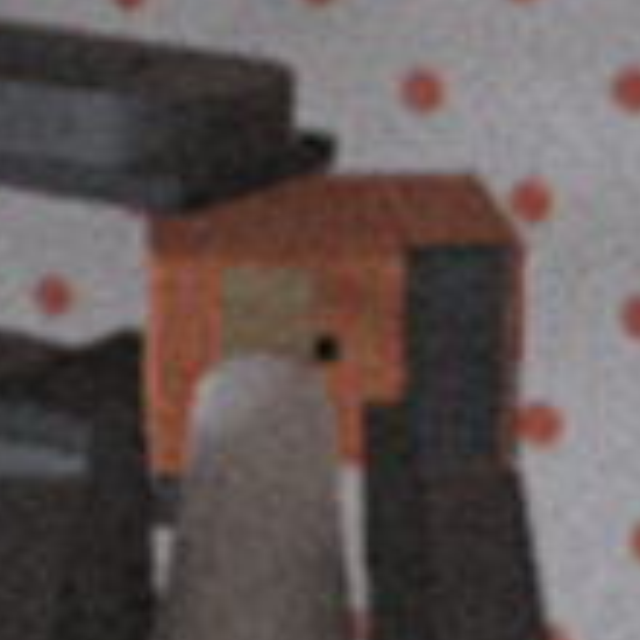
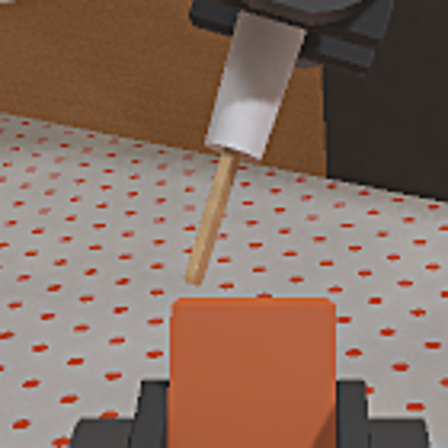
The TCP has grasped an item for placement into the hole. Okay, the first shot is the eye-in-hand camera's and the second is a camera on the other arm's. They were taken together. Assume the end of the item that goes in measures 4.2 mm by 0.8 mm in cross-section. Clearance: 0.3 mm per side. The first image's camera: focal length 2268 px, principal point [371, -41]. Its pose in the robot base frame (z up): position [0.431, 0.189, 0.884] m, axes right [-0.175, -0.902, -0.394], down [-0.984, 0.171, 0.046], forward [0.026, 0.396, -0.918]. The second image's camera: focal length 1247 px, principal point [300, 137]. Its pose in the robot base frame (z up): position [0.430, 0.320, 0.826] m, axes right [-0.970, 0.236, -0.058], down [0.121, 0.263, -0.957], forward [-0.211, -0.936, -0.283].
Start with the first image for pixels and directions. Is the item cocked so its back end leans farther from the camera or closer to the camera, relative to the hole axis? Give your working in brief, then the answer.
If it were straight, the item would be seen about 15° from end-on
It's seen about 31° from end-on
Its back end leans 31 - 15 = 16° farther from the camera, so its tip points closer to the camera
Final answer: farther

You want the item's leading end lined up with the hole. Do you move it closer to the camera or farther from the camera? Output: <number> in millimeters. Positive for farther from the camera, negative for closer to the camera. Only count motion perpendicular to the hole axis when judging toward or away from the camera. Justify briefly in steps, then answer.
The first image: tip at [268, 273], hole at [289, 349]
The second image: tip at [192, 284], hole at [248, 305]
Let g be the gap along the axis, d the offset away from the first image's camera, and s the offset to the right in the first image
s ≈ -0.2 mm
In the first image it looks -3.6 mm out along the axis: 0.3 g + 0.96 d = -3.6
In the second image it looks 1.4 mm out along the axis: 1.0 g - 0.02 d - 0.09 s = 1.4
Solving: g = 1.3 mm, d = -4.2 mm
Final answer: 4.2

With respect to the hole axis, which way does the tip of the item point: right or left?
right

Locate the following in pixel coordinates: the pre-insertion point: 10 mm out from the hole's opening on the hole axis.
[304, 417]

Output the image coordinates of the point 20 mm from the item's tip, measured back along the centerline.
[258, 550]

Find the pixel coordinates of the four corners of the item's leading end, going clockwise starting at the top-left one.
[232, 265], [305, 270], [304, 282], [231, 276]

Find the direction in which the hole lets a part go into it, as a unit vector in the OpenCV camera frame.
[-0.10, -0.12, 0.99]

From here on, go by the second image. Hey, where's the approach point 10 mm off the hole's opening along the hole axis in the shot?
[249, 169]

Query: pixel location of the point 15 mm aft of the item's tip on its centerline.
[252, 87]

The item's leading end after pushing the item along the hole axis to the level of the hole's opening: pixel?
[191, 303]

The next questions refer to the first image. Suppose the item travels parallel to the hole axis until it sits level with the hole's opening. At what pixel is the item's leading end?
[267, 266]

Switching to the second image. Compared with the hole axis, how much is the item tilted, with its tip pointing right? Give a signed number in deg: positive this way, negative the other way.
-16

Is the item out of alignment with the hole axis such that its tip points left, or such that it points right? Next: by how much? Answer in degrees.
left, 16°
